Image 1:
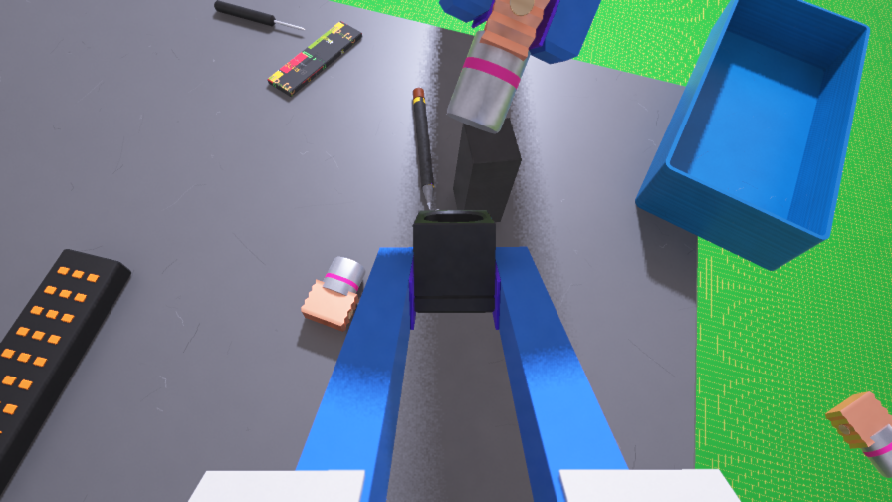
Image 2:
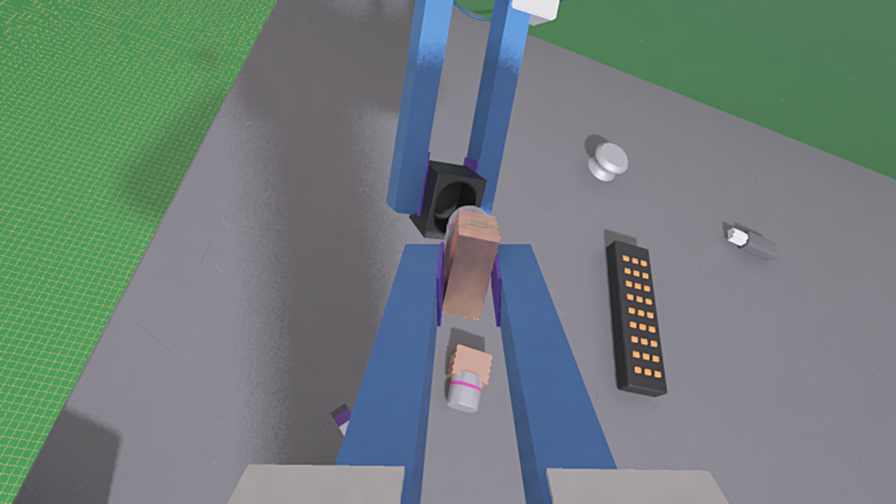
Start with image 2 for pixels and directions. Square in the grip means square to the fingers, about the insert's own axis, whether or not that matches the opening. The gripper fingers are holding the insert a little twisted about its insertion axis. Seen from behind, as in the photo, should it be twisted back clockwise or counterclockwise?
Counterclockwise
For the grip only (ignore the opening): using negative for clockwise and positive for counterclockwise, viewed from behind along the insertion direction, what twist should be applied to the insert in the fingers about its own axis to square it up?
12°
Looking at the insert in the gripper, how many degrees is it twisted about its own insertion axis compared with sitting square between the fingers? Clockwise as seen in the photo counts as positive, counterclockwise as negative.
12°
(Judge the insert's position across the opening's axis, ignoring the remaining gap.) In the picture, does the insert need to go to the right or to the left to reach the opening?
It needs to go to the right.
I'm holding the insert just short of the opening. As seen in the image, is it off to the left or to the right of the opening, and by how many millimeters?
To the left, 4.9 mm
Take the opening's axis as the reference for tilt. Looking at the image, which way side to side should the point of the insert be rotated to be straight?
Left
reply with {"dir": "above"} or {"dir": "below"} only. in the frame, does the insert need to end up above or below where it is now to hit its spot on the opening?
{"dir": "below"}
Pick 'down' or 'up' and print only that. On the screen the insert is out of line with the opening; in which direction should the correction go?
down
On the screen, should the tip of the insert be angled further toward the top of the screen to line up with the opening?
Yes
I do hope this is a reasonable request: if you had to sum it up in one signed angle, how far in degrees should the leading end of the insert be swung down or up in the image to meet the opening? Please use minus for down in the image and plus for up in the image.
+5°
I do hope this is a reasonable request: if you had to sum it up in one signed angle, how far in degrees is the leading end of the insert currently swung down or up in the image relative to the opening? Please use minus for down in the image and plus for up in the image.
-5°
